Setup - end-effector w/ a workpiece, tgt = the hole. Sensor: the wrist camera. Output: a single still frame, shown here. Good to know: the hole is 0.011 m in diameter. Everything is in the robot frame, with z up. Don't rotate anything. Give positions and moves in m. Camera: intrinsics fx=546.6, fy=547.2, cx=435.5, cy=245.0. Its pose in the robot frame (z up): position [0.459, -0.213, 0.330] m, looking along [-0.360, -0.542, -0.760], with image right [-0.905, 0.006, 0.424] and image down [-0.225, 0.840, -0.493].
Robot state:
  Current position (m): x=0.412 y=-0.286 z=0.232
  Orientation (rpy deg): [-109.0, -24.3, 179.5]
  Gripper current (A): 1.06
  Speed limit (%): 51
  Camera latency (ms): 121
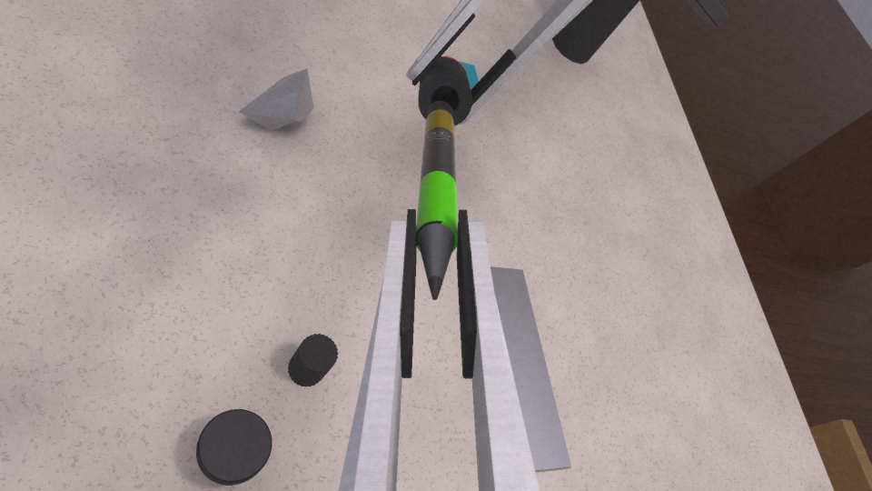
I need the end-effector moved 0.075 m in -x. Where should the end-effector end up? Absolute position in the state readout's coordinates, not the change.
x=0.337 y=-0.286 z=0.232
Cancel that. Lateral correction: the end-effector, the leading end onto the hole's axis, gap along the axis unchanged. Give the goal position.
x=0.410 y=-0.286 z=0.233
